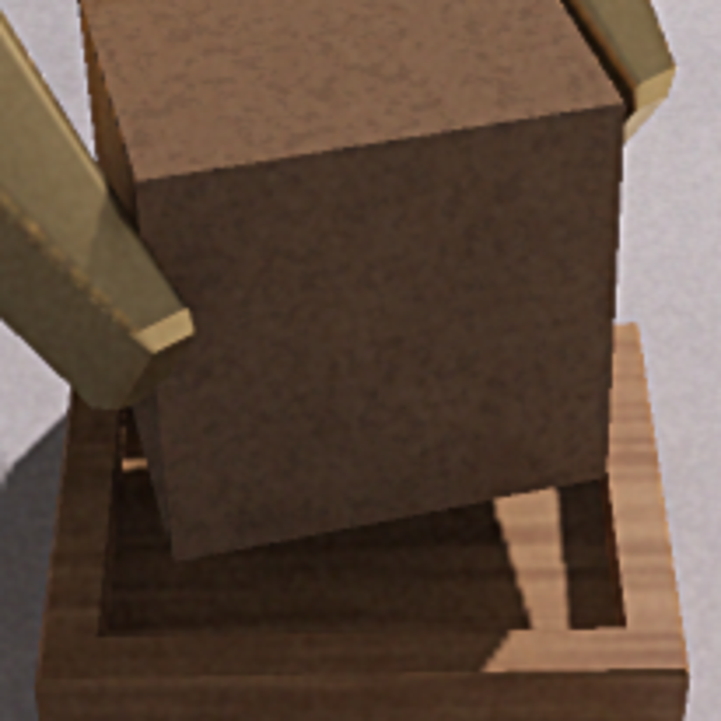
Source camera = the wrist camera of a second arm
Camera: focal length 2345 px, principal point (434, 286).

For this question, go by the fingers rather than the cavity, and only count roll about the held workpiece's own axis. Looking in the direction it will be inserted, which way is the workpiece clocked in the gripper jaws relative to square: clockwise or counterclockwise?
Clockwise
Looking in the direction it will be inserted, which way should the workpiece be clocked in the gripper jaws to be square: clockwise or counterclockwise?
Counterclockwise
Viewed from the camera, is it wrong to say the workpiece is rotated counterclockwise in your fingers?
Yes
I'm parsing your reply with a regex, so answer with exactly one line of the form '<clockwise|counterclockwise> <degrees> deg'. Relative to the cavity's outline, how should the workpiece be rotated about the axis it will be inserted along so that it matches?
clockwise 13.7 deg
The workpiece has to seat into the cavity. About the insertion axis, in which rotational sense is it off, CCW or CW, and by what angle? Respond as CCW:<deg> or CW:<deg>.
CCW:13.7
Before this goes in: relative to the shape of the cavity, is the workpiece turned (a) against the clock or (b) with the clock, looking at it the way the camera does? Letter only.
a
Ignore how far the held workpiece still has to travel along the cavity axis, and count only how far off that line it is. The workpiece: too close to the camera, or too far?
Too far
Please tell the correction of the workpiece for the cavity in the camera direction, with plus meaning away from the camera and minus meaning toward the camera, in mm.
-5.5 mm
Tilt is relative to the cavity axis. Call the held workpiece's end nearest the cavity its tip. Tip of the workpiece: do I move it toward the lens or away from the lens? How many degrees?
Away from the lens, 3.9°
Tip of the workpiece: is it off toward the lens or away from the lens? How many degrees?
Toward the lens, 3.9°
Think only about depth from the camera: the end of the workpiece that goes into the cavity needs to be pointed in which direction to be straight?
Away from the camera
